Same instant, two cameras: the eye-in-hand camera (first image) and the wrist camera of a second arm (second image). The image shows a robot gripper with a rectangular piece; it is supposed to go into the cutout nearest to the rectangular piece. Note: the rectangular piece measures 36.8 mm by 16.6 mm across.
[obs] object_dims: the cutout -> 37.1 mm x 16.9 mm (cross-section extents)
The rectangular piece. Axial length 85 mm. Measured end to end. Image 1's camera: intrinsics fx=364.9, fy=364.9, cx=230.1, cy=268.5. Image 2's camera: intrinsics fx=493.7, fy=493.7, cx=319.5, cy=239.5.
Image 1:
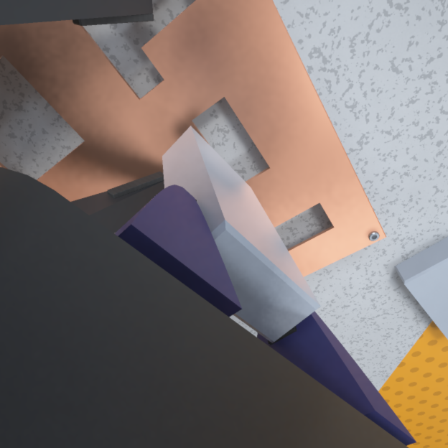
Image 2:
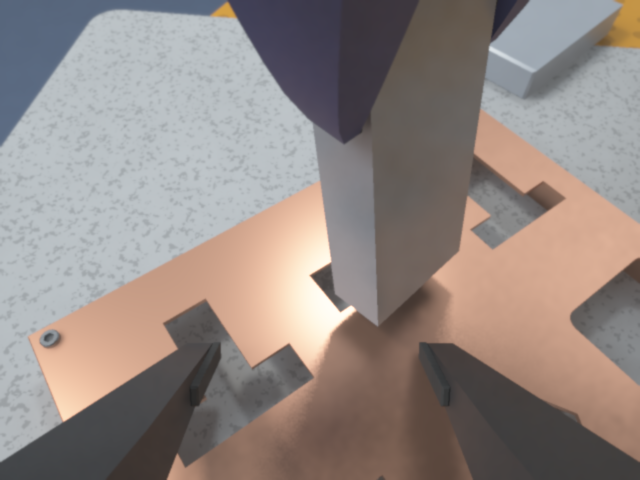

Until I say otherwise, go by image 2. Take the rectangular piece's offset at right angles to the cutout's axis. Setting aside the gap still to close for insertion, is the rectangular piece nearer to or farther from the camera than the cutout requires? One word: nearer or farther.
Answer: nearer

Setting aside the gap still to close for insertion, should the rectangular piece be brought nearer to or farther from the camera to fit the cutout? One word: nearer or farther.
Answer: farther

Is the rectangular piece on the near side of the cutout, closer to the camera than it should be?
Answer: Yes

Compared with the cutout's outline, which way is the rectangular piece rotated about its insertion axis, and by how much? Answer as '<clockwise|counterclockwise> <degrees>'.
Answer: counterclockwise 8

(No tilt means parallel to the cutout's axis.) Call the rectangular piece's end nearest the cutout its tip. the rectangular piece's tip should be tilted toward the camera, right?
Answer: no

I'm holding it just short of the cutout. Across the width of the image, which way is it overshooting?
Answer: To the right.

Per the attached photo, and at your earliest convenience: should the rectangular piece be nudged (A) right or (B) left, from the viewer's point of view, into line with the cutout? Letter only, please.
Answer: B

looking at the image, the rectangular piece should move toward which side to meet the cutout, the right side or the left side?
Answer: the left side

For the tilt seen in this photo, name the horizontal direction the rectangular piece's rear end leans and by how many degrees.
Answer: Left, 8°

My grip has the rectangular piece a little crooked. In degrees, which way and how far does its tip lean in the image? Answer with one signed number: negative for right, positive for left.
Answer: -8°

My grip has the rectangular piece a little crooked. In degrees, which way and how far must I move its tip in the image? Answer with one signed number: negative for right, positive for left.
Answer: 8°
